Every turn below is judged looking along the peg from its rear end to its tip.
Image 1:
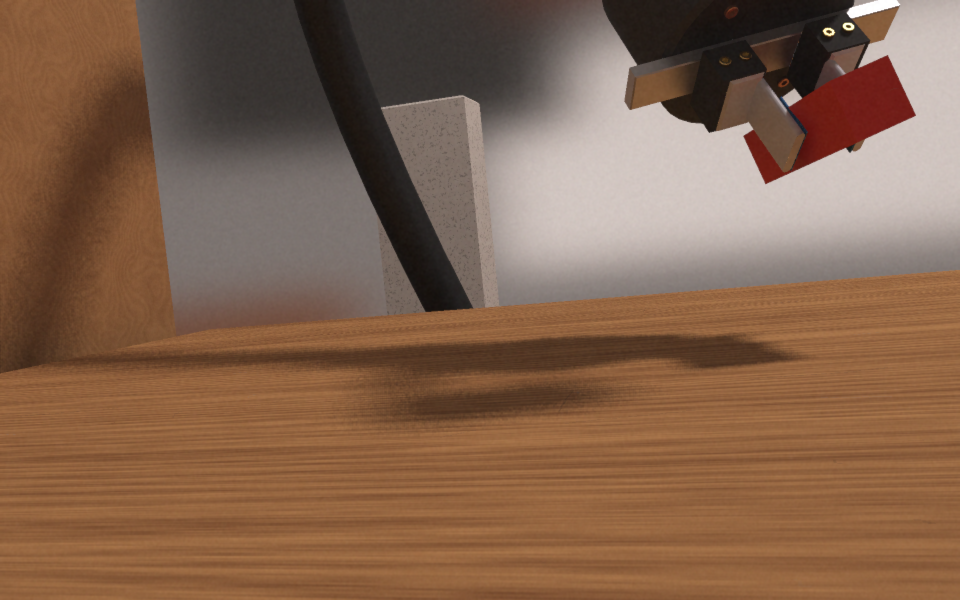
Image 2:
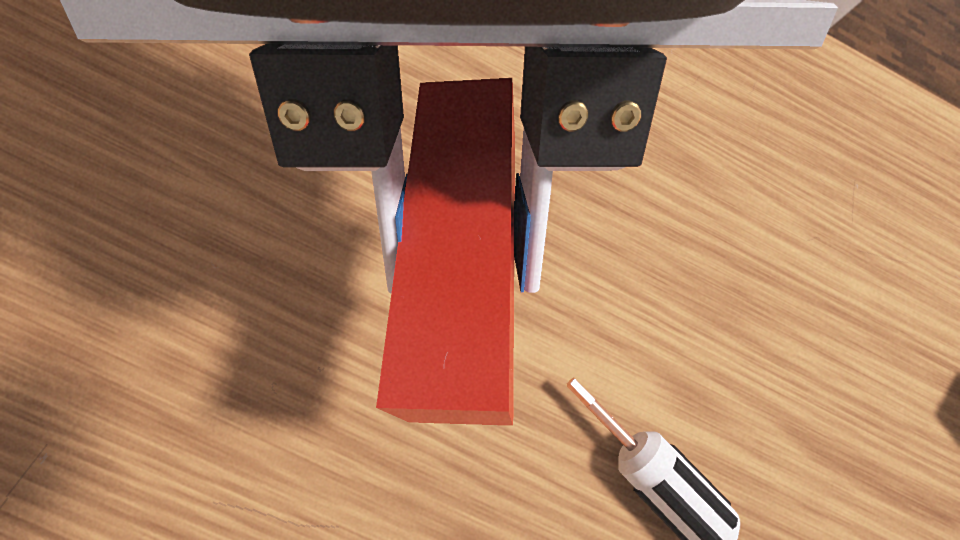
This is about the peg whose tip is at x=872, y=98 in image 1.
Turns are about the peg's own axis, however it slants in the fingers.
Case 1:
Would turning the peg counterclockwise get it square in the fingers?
yes
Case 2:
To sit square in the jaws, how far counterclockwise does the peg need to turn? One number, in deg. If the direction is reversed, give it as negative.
+7
